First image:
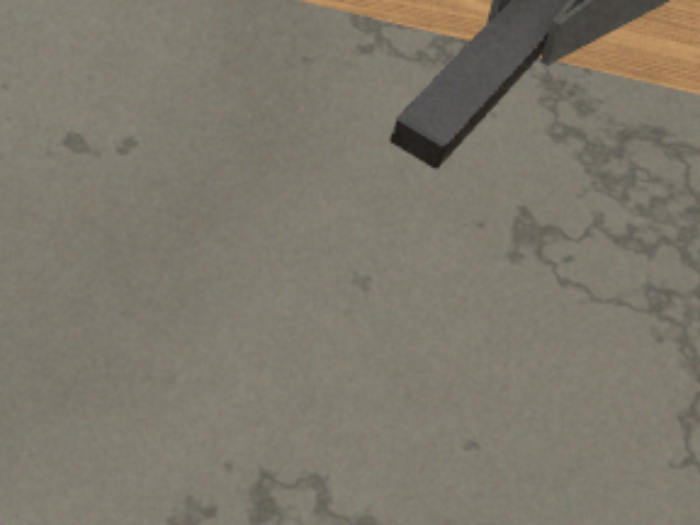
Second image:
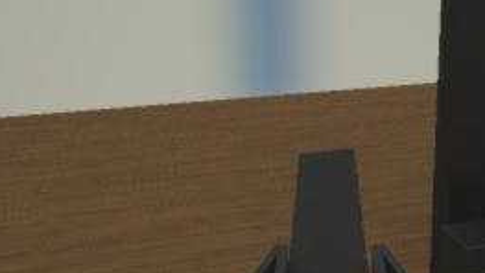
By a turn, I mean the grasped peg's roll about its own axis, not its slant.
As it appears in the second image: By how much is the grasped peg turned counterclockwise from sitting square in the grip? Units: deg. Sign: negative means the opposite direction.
+6.0
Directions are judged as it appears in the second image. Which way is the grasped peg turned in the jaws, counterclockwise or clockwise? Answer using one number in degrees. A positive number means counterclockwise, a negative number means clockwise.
+6.0
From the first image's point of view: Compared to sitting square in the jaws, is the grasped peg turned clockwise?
Yes
